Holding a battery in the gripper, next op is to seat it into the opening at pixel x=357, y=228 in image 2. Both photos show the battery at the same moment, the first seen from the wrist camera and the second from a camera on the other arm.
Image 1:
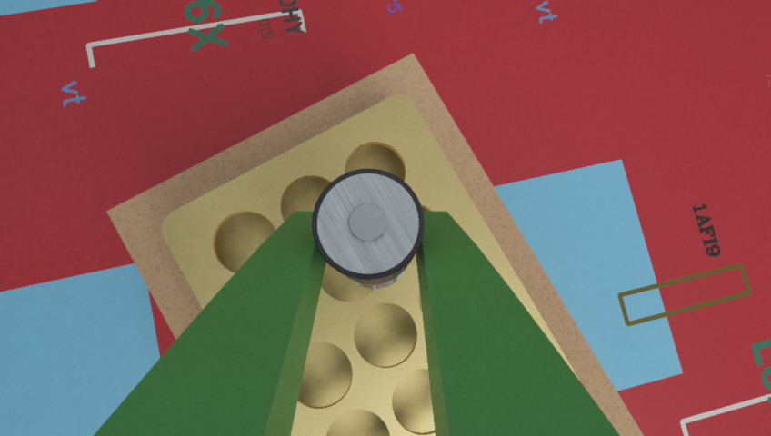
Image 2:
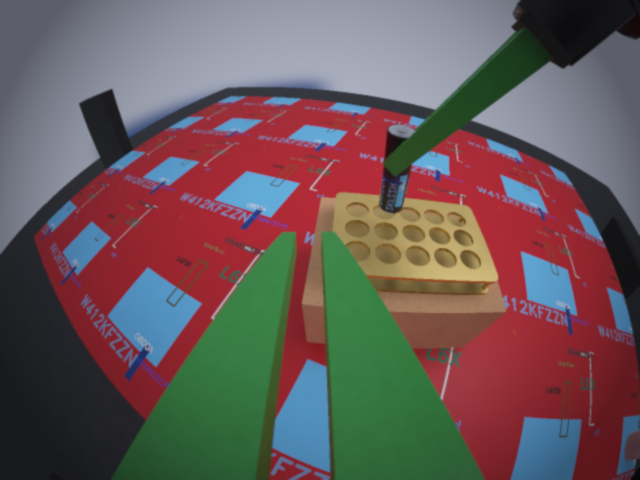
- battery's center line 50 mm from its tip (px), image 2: (399, 155)
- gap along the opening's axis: 23.0 mm
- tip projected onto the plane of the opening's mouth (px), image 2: (386, 224)
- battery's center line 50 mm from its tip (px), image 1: (370, 235)

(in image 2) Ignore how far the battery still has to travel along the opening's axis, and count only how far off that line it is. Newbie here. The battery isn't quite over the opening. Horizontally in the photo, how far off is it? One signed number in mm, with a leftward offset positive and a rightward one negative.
-24.9 mm

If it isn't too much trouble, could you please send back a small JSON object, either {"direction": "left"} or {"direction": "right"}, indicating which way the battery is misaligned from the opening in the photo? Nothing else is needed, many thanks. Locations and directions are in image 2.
{"direction": "right"}

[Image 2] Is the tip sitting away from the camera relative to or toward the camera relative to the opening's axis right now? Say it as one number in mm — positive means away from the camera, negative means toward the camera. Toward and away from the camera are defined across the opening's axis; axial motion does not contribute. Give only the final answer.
12.6

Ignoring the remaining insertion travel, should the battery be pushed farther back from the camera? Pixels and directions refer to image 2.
No.
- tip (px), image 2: (390, 205)
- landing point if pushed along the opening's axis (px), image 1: (369, 259)

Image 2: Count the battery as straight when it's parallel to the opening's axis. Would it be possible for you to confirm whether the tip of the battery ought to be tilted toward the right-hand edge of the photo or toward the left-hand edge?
It ought to be tilted toward the left-hand edge.

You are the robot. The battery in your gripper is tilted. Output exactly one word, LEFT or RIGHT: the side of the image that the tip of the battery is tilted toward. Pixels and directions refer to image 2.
RIGHT
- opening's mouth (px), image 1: (312, 206)

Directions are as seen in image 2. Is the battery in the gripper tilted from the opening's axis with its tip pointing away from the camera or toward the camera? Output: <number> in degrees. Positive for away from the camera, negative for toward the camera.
5.2
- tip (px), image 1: (375, 255)
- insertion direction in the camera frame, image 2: [0.02, 0.69, 0.72]
